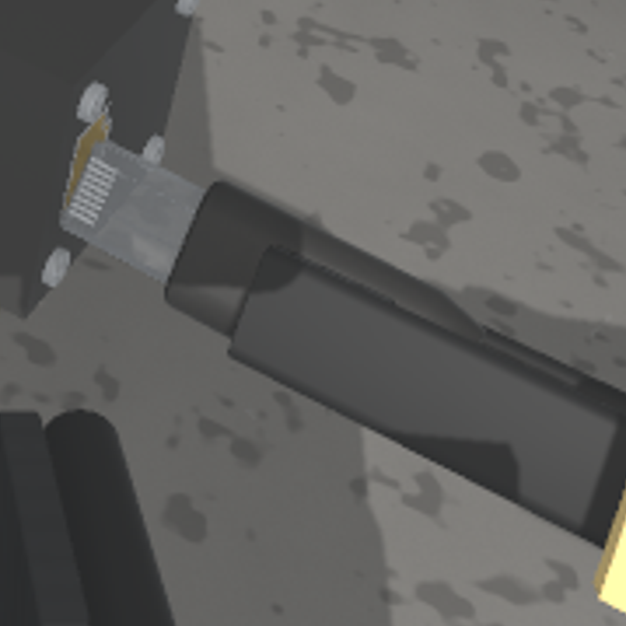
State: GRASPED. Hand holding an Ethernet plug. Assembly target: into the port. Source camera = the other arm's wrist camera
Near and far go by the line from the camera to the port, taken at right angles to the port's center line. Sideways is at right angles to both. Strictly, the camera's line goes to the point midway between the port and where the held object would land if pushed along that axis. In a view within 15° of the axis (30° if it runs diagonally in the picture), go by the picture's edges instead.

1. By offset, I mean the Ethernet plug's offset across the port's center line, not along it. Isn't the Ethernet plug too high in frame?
No
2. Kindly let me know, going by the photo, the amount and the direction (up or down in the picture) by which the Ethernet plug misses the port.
Down, 2 mm
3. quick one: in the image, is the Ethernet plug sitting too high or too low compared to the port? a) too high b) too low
b
